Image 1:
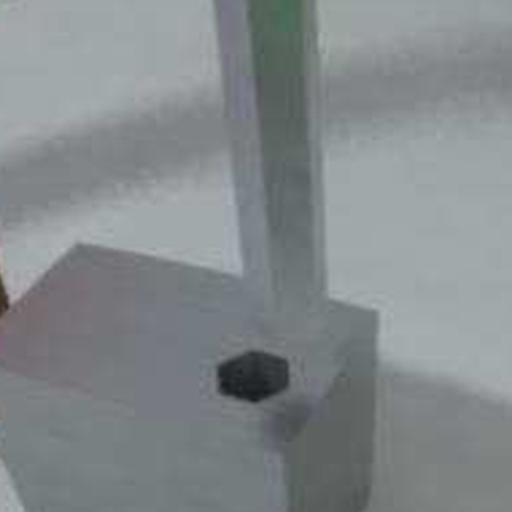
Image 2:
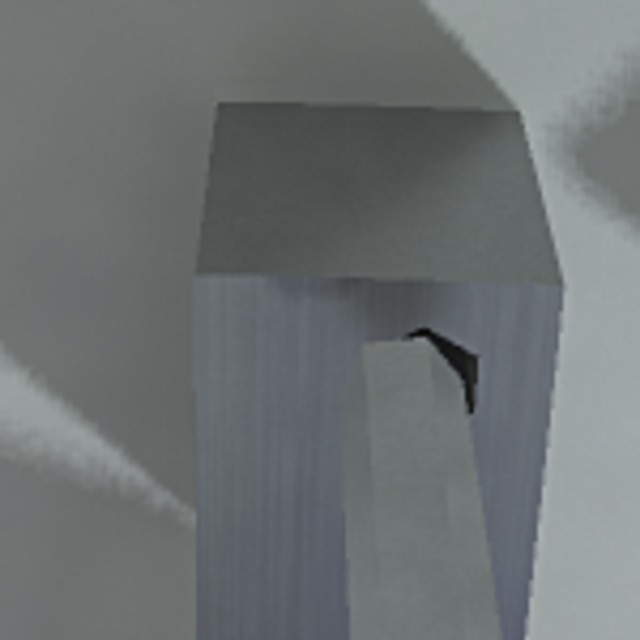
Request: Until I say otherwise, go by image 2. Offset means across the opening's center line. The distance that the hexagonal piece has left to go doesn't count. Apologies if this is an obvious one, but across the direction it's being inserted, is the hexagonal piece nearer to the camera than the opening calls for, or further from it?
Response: nearer
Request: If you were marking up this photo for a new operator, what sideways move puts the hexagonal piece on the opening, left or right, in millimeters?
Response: Right, 2 mm
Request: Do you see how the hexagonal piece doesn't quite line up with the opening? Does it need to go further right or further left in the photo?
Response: It needs to go further right.
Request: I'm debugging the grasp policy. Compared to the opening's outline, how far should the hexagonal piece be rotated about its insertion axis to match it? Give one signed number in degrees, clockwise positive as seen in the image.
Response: -21°
